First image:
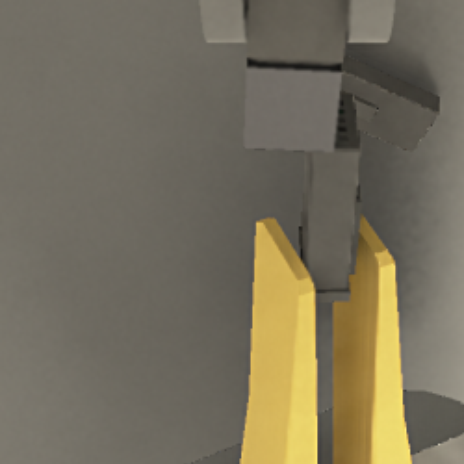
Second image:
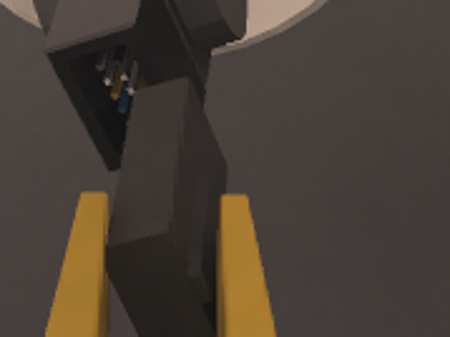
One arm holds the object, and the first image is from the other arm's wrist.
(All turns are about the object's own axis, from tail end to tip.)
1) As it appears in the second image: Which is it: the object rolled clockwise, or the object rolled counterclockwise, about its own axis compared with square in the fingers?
Counterclockwise
